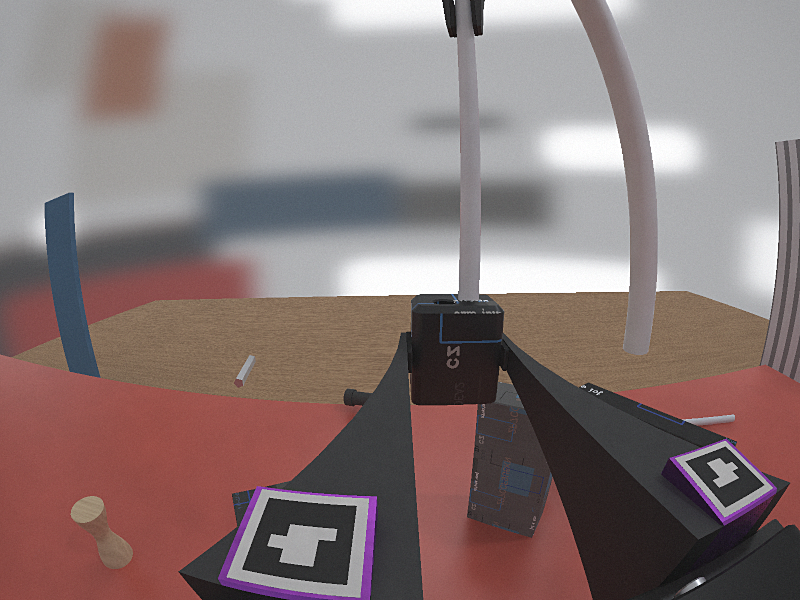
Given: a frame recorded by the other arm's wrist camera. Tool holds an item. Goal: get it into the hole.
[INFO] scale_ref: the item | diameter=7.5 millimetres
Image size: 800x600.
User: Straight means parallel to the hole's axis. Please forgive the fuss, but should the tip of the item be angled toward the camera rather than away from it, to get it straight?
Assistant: No

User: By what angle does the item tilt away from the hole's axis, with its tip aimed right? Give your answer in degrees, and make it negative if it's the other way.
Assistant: 0
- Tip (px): [468, 300]
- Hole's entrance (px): [444, 301]
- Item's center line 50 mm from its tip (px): [470, 165]
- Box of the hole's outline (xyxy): [433, 299, 455, 304]
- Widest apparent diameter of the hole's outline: 22 px
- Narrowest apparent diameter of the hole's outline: 5 px
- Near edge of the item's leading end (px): [468, 300]
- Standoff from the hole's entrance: 1 mm
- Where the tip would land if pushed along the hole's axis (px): [468, 302]
